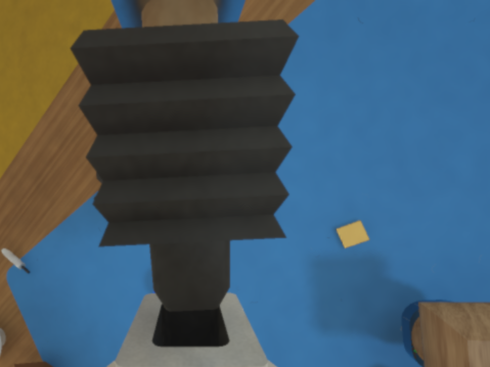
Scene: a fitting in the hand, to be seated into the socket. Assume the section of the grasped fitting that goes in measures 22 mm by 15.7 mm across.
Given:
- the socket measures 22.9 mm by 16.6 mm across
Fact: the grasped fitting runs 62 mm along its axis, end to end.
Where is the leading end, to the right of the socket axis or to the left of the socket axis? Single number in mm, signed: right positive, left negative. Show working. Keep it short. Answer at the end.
Leading end at [191, 293], socket at [190, 319]
Gap along the axis ≈ 7.0 mm
Pushed straight in, it lands at [191, 320]
Its miss has a component of 1.2 px right
Scale that way ≈ 3.99 px/mm
Offset = 1.2 / 3.99 = 0.3 mm
So: 0.3

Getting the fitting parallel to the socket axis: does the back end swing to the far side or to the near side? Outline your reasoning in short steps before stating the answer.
Leading end at [191, 293]
50 mm back along its center line: [180, 55]
If it were straight, that would be at [188, 63]
The difference has a component of 9.2 px to the near side
At about 2.75 px/mm, that's 9.2 / 2.75 = 3.3 mm
Its back end leans asin(3.3 / 50) = 4° that way, so its leading end points to the far side
So: far side

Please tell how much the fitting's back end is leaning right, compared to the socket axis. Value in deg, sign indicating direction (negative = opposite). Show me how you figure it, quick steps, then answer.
Leading end at [191, 293]
50 mm back along its center line: [180, 55]
If it were straight, that would be at [188, 63]
The difference has a component of 7.6 px left
At about 5.03 px/mm, that's 7.6 / 5.03 = 1.5 mm
Its back end leans asin(1.5 / 50) = 2° that way, so its leading end points right
So: -2

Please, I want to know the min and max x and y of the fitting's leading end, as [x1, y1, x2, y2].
[165, 279, 220, 311]

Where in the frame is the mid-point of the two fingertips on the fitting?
[177, 64]

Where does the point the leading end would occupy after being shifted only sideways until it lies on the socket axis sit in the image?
[190, 293]
